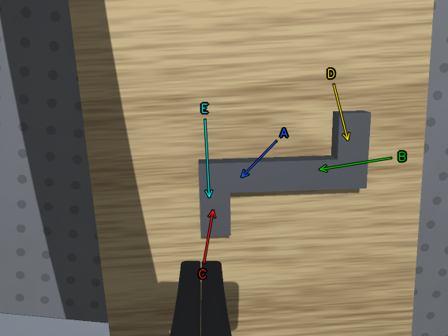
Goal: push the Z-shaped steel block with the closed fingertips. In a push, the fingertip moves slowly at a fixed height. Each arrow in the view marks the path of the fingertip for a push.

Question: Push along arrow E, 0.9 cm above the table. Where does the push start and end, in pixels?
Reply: From (205, 119) to (209, 196)

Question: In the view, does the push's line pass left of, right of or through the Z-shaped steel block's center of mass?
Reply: Left of it

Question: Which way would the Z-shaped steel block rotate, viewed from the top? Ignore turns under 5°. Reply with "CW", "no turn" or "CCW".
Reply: CCW
